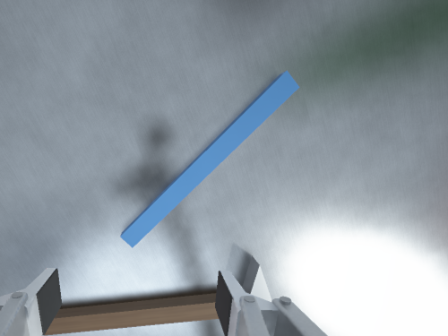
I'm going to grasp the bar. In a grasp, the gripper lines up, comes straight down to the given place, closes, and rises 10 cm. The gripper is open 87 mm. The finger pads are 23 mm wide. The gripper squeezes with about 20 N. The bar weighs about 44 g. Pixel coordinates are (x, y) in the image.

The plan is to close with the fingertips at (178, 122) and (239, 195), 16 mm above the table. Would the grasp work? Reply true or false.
false
